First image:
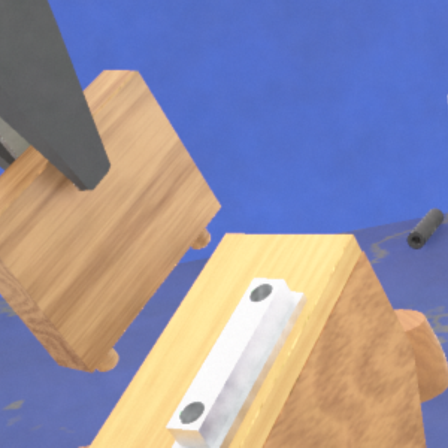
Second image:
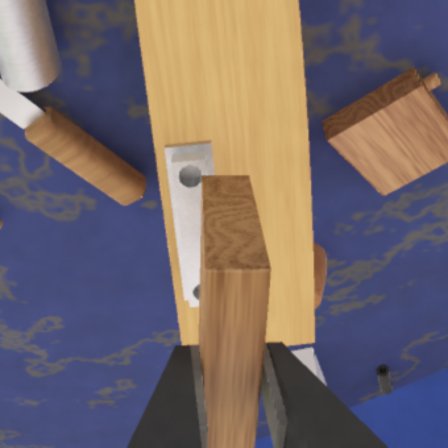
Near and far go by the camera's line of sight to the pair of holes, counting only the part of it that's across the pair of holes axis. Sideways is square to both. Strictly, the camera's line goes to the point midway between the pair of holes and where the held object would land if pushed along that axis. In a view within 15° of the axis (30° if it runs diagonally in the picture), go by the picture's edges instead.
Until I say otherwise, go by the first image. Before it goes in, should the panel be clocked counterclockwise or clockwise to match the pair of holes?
counterclockwise
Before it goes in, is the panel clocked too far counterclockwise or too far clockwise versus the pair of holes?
clockwise
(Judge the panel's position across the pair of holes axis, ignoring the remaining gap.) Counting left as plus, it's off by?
7 mm
